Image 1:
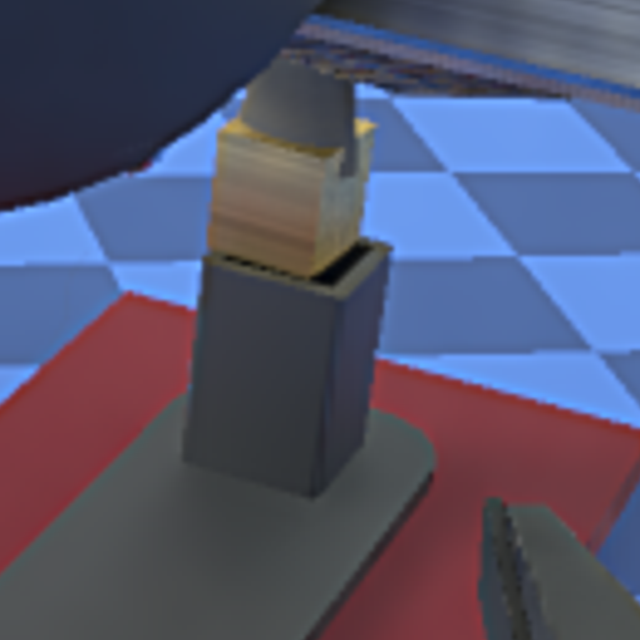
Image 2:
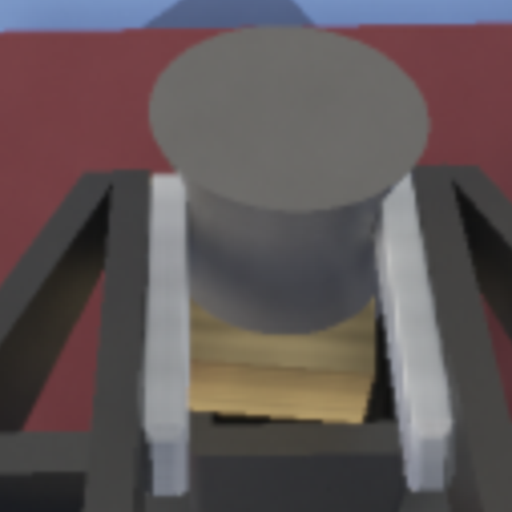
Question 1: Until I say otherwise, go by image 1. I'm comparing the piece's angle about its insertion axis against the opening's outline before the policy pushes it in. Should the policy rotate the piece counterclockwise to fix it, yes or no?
Yes.
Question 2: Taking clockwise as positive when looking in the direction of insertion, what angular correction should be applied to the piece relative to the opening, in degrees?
-5°
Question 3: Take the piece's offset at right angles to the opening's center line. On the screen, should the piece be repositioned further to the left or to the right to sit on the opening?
It should be repositioned further to the right.
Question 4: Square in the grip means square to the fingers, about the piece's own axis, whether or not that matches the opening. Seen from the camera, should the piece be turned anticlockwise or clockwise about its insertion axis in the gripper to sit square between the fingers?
Anticlockwise
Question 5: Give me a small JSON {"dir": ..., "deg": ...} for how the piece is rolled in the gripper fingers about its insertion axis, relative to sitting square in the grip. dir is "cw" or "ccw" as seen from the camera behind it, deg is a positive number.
{"dir": "cw", "deg": 5}
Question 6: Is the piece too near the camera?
No
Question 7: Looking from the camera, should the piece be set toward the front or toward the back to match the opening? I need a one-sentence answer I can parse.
It should be set toward the front.
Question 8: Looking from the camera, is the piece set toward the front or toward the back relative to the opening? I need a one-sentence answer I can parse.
It is set toward the back.
